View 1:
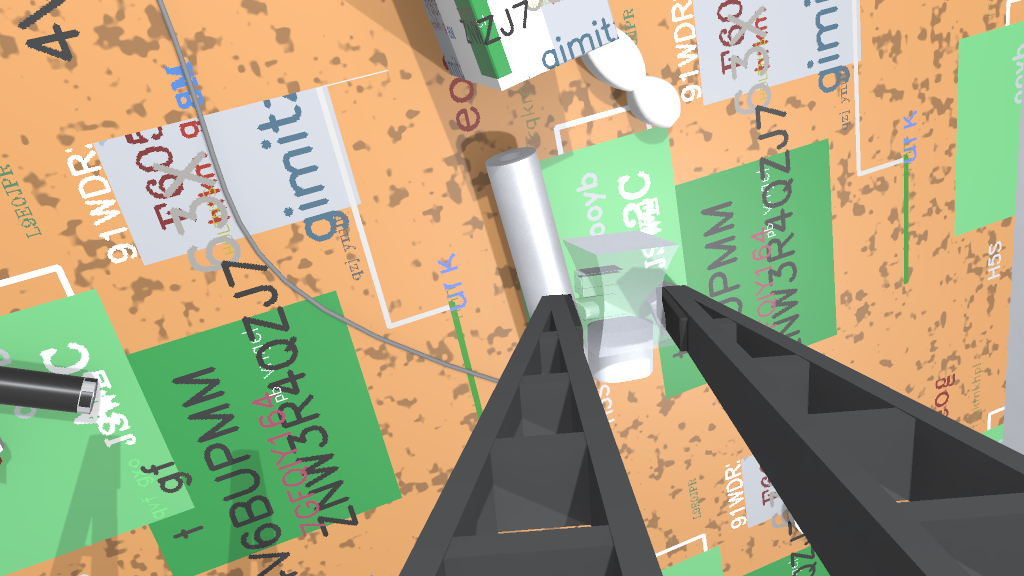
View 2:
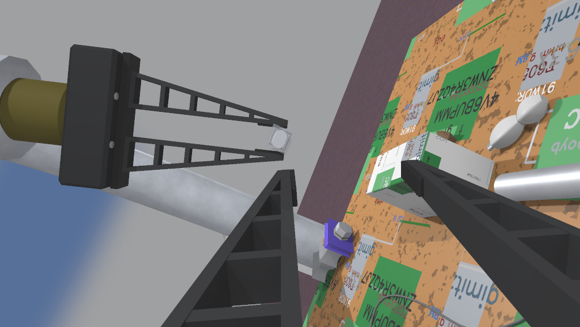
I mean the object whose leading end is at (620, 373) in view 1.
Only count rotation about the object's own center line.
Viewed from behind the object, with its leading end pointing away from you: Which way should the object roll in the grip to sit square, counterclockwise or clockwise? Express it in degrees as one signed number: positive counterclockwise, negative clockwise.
-17
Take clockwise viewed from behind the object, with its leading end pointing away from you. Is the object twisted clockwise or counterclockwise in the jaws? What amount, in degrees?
17° counterclockwise
